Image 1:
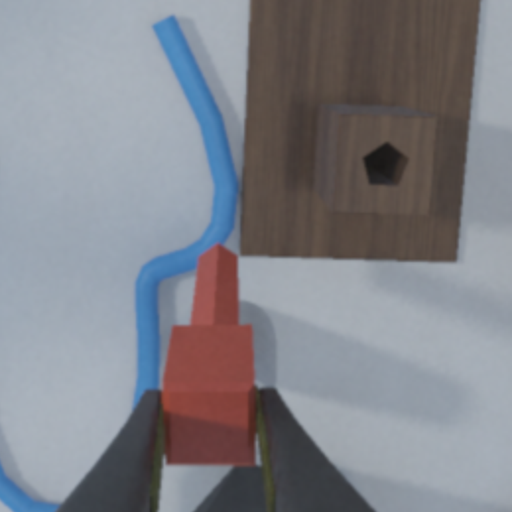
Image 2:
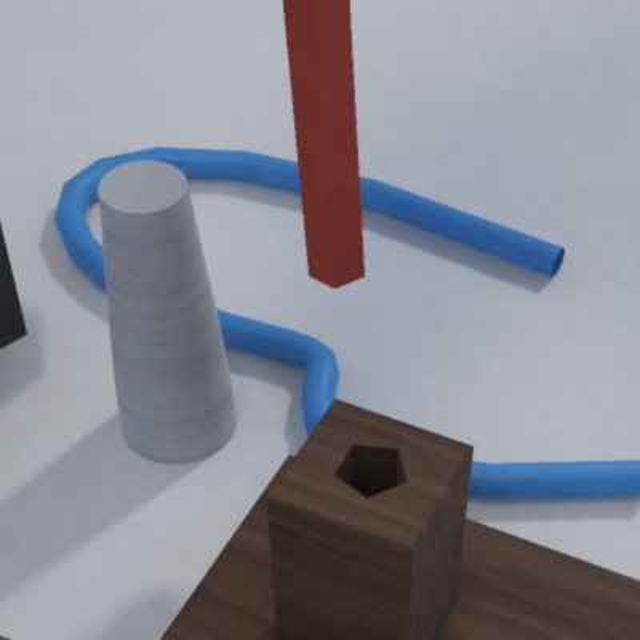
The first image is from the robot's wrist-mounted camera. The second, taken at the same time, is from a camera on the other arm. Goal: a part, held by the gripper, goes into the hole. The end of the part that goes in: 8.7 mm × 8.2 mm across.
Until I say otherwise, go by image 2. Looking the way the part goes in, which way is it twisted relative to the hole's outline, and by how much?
Counterclockwise, 3°
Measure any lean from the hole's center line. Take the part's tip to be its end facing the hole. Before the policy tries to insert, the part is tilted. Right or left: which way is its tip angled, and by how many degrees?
Right, 3 degrees
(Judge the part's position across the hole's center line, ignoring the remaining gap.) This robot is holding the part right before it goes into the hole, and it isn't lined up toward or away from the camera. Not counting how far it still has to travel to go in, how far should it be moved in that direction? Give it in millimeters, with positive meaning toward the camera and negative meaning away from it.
+40.7 mm
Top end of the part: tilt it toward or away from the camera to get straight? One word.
toward
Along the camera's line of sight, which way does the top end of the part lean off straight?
Away from the camera
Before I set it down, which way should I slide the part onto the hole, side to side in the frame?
Right
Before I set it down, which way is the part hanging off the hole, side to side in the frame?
Left
